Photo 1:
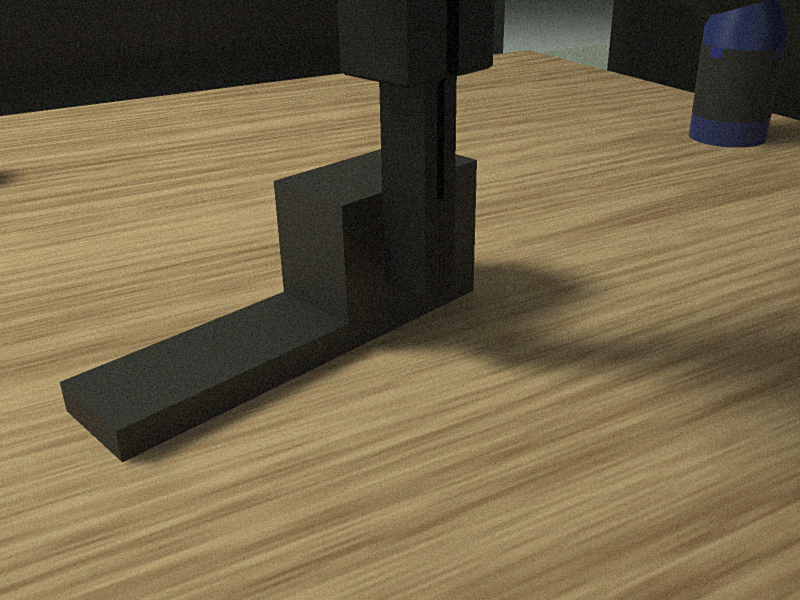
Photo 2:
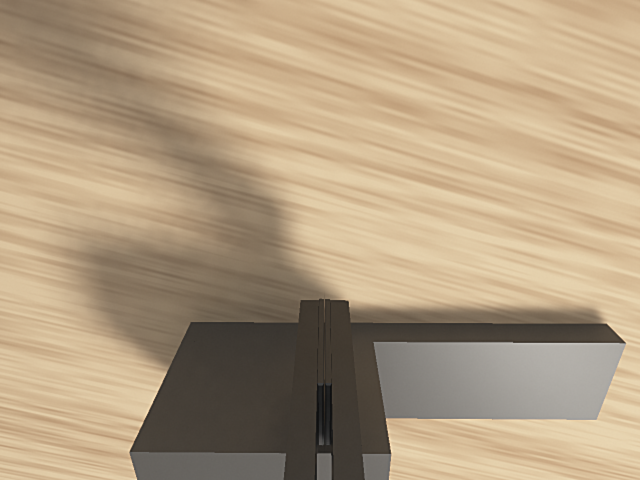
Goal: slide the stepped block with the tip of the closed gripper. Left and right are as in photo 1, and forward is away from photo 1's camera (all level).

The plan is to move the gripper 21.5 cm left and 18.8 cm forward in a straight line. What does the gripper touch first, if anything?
The stepped block
